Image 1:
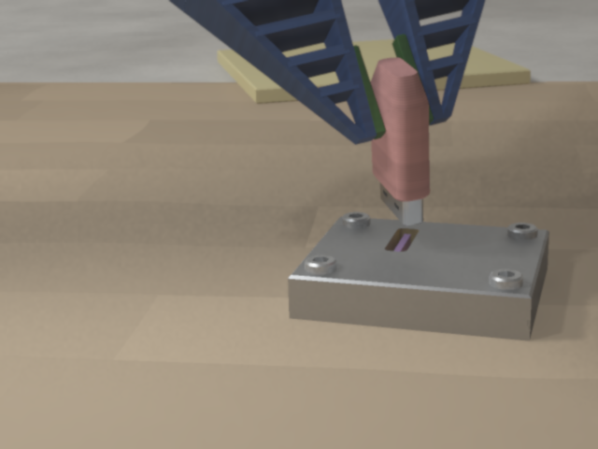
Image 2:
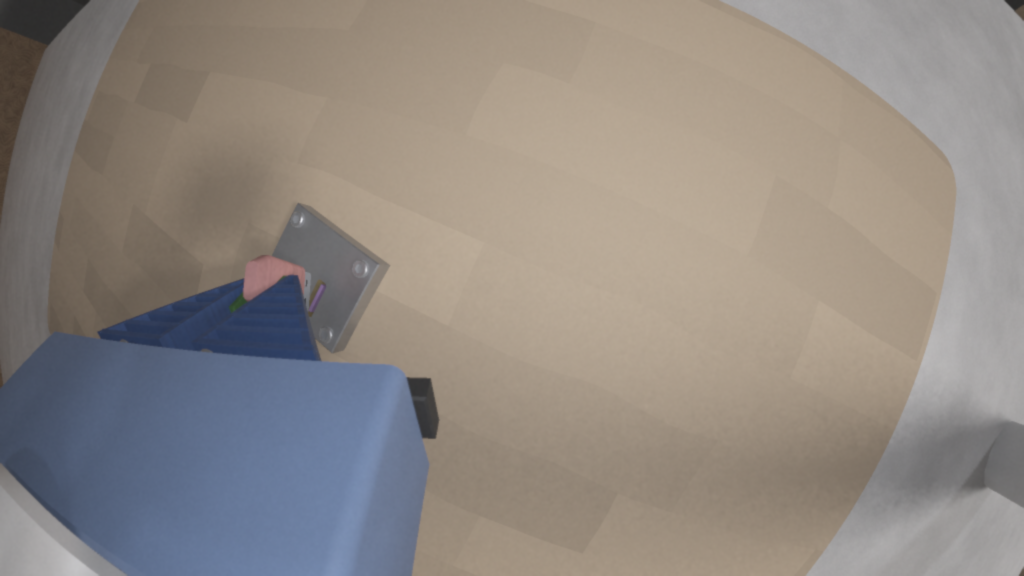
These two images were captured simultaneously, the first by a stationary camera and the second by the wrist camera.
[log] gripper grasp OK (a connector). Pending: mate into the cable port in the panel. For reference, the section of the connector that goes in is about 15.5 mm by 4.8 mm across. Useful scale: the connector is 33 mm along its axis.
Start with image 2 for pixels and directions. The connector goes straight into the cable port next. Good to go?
No. Tilt the connector's tail end 8 degrees down in the image and 5 degrees farther from the camera, pivoting on its tip. Roll it 33 degrees clockwise, as seen from its tail end. Move the connector 2.2 mm down in the image and 1.2 mm farther from the camera. Then push it straight in.
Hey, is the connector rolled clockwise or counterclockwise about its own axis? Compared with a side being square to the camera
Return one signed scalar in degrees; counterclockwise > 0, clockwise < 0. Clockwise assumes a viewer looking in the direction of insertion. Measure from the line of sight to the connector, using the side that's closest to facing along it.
10
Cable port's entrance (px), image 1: (402, 239)
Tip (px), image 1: (401, 210)
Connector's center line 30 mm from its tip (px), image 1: (397, 80)
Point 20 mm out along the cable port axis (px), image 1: (402, 152)
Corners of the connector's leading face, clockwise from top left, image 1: (378, 197), (398, 193), (425, 222), (404, 227)
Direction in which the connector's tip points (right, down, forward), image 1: [0.07, 0.89, 0.46]
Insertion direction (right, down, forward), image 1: [0.03, 0.95, 0.31]
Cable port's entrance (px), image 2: (314, 298)
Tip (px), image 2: (305, 293)
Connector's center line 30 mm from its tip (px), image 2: (255, 281)
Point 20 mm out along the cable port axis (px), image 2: (282, 300)
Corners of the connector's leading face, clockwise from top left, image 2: (301, 273), (311, 272), (308, 313), (298, 313)
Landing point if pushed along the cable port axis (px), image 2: (316, 292)
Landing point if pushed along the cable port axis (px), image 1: (401, 243)
